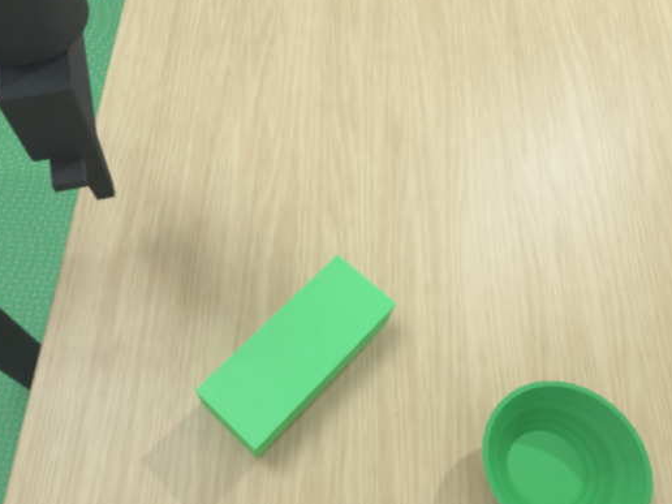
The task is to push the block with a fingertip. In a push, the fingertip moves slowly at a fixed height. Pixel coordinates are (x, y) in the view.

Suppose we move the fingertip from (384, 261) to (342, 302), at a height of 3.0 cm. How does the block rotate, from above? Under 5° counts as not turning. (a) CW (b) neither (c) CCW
b
